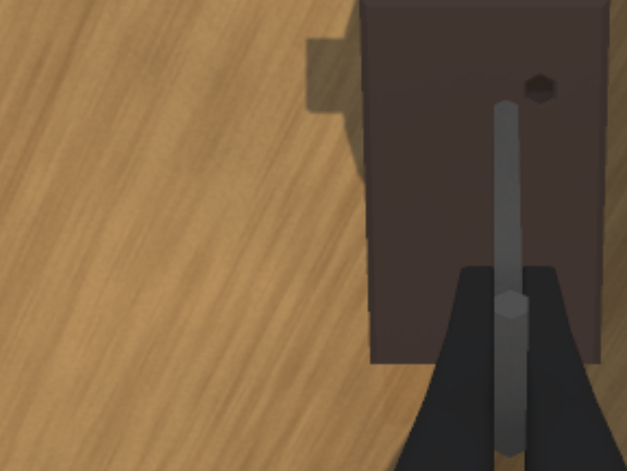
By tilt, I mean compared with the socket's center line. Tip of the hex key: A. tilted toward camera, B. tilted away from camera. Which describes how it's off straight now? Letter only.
A

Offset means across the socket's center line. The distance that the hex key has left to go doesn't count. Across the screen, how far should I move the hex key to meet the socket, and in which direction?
4.3 mm to the right

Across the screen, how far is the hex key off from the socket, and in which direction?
4.3 mm to the left

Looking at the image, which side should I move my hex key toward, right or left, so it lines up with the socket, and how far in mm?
Right, 4.3 mm
